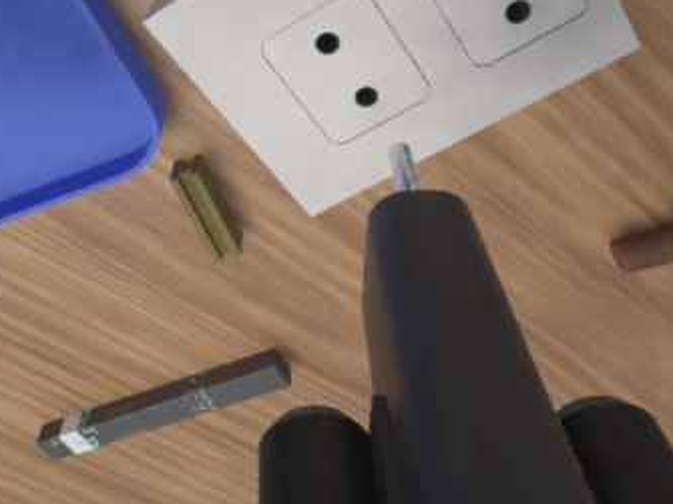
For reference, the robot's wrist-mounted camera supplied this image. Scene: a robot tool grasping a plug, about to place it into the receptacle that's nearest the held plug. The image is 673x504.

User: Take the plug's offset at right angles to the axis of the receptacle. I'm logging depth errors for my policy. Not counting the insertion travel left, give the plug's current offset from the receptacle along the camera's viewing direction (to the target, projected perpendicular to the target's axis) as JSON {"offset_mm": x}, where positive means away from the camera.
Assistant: {"offset_mm": 4.9}
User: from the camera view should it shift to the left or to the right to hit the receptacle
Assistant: to the left
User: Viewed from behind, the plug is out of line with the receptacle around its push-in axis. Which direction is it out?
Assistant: Clockwise
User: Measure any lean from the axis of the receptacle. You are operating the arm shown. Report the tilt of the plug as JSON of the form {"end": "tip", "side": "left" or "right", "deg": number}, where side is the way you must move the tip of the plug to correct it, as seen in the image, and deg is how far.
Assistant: {"end": "tip", "side": "left", "deg": 2}
